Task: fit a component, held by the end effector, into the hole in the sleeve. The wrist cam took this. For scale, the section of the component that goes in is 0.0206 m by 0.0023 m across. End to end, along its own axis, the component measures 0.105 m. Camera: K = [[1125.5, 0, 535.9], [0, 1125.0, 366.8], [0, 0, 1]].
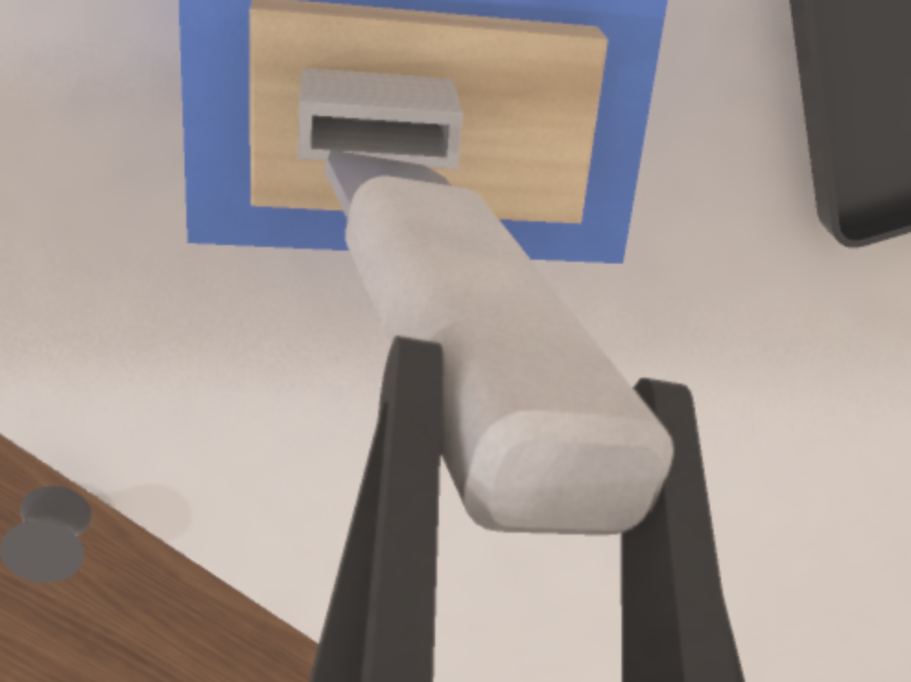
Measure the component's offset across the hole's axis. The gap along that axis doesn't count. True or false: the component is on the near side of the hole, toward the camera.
False
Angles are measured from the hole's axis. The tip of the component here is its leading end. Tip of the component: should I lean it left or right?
Right.
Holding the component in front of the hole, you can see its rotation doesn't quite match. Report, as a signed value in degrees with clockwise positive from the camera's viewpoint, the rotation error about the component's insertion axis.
+9 degrees
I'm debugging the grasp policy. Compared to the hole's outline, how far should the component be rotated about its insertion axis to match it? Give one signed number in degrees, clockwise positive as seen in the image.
-9°
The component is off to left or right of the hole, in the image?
Left
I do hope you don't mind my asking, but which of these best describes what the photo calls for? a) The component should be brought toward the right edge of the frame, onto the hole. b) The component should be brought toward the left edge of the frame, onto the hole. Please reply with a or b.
a
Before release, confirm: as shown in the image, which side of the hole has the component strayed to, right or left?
Left
